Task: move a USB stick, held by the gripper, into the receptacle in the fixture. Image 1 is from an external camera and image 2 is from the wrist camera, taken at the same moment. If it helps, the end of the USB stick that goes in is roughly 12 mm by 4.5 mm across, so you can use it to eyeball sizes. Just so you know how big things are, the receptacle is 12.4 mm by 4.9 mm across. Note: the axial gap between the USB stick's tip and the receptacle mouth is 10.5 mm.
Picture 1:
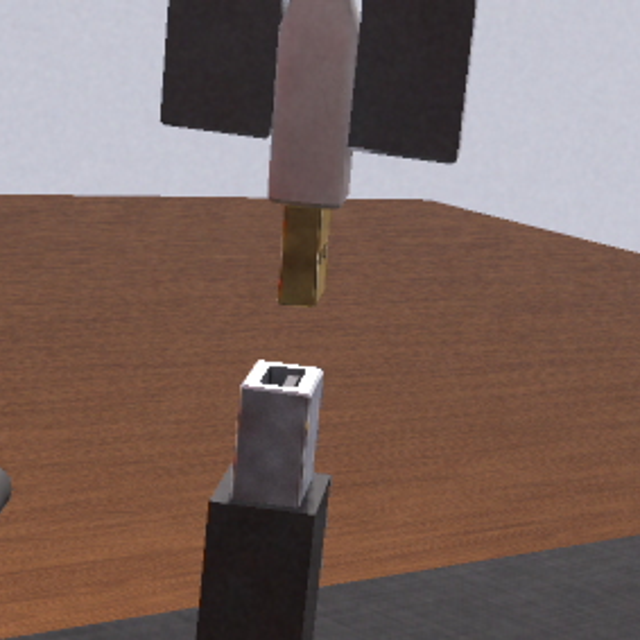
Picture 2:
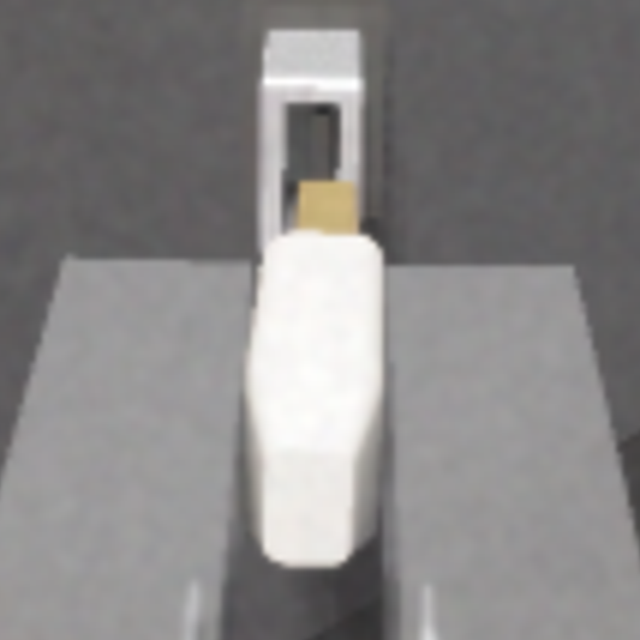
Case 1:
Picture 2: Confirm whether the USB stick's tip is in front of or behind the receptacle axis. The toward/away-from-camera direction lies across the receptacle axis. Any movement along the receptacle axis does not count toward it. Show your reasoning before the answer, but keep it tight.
Picture 2: tip at (326,249), receptacle at (310,171)
Picture 1: tip at (301,298), receptacle at (283,376)
Let g be the gap along the axis, d the offset away from picture 2's camera, and s the offset to the right in picture 2
s ≈ 1.5 mm
In picture 2 it looks 6.2 mm out along the axis: 0.37 g + 0.93 d - 0.01 s = 6.2
In picture 1 it looks 9.7 mm out along the axis: 0.98 g - 0.2 d - 0.02 s = 9.7
Solving: g = 10.4 mm, d = 2.5 mm
Answer: behind
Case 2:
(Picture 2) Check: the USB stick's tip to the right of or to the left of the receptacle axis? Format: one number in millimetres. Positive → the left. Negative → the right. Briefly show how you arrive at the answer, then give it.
Tip at (326,249), receptacle at (310,171)
Gap along the axis ≈ 10.5 mm
Pushed straight in, it lands at (327,199)
Its miss has a component of 16.9 px to the right
Scale that way ≈ 11.66 px/mm
Offset = 16.9 / 11.66 = 1.4 mm
Answer: -1.4
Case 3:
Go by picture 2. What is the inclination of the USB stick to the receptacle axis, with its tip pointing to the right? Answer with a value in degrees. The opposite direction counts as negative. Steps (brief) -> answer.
Tip at (326,249)
30 mm back along its center line: (312,442)
If it were straight, that would be at (324,437)
The difference has a component of 11.4 px to the left
At about 15.26 px/mm, that's 11.4 / 15.26 = 0.7 mm
Its rear end leans asin(0.7 / 30) = 1° that way, so its tip points to the right
Answer: 1
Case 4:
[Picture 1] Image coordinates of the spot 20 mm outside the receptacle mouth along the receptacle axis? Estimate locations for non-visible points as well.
(299,216)
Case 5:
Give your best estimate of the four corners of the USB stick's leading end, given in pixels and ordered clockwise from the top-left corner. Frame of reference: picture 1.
(288,288), (324,292), (314,308), (276,304)
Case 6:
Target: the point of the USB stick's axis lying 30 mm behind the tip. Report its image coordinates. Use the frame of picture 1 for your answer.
(320,46)
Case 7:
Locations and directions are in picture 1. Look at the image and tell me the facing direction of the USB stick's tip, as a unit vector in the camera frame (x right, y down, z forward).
[-0.11, 0.94, 0.31]
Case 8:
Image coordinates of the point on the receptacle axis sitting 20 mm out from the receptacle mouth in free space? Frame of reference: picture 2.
(307,270)
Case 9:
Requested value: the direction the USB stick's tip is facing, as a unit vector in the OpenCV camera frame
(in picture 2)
[0.10, -0.31, 0.95]
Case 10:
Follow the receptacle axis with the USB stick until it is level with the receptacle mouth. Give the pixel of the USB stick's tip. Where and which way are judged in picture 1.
(292,381)
